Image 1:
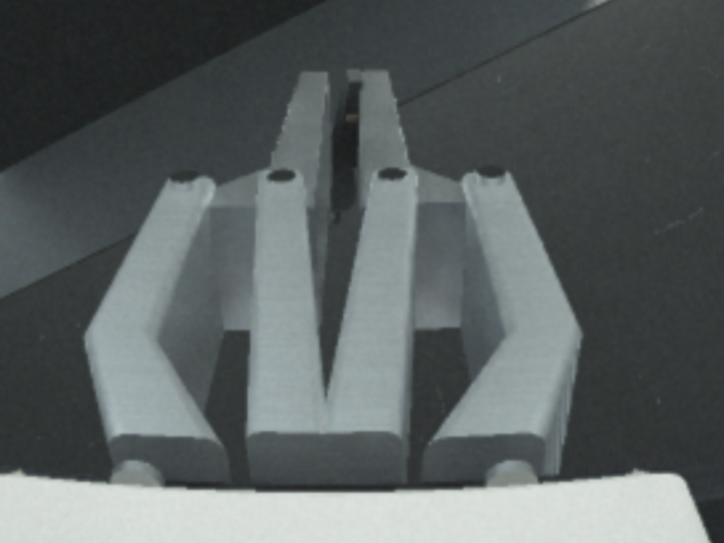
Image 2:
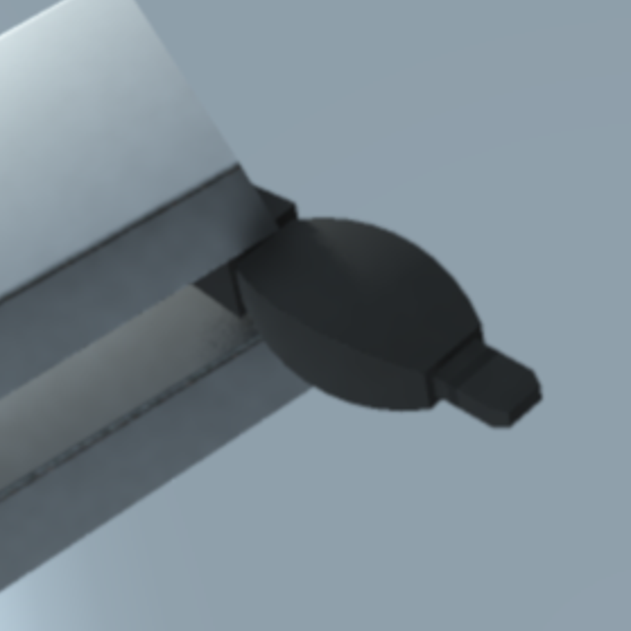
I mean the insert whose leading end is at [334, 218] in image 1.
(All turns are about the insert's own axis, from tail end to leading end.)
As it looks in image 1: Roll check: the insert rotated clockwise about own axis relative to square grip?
No

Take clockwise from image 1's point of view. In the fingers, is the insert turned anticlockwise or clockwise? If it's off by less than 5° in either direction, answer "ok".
Anticlockwise

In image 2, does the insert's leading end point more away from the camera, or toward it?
Toward

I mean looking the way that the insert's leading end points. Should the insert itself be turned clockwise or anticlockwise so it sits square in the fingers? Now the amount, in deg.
Clockwise, 12°

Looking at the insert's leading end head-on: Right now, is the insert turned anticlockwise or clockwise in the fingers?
Clockwise
